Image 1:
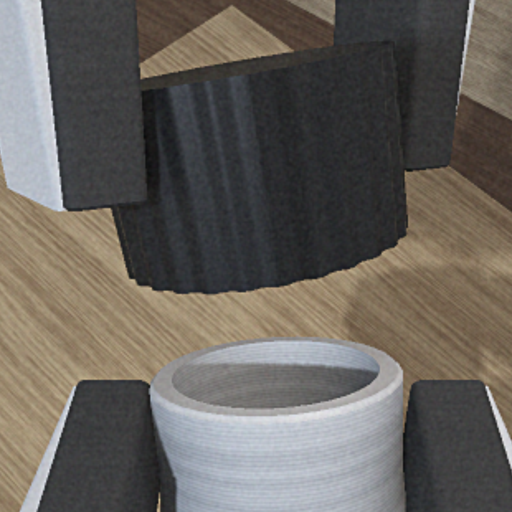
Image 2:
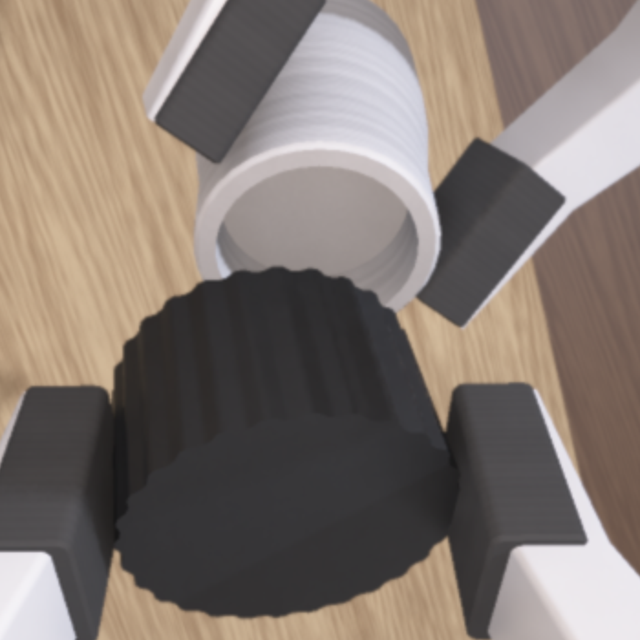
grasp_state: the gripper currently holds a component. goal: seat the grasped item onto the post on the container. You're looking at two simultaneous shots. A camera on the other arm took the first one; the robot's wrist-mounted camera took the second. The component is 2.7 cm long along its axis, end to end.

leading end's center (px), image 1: (266, 243)
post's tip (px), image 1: (275, 370)
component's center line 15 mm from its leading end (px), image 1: (250, 148)
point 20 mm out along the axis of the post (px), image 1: (267, 238)
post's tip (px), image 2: (317, 254)
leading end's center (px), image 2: (265, 386)
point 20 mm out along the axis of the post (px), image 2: (321, 345)
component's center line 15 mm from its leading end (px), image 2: (280, 462)
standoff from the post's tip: 17.0 mm
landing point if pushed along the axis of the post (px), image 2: (266, 310)
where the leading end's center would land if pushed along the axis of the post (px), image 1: (272, 343)
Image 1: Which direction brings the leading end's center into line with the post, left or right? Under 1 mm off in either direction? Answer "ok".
ok
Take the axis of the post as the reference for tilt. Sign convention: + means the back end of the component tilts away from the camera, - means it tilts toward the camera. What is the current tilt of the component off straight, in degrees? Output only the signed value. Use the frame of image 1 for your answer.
-6
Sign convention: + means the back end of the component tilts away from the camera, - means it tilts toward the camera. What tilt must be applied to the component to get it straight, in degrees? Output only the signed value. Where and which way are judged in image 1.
+6
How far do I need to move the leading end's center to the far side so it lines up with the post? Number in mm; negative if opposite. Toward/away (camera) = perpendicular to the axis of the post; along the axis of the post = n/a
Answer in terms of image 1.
-14.4
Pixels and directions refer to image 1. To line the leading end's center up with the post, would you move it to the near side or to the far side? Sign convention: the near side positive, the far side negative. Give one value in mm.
14.4
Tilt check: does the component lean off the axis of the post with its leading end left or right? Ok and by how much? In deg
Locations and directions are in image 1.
6° right
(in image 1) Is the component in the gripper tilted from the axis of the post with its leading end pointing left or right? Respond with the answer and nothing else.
right
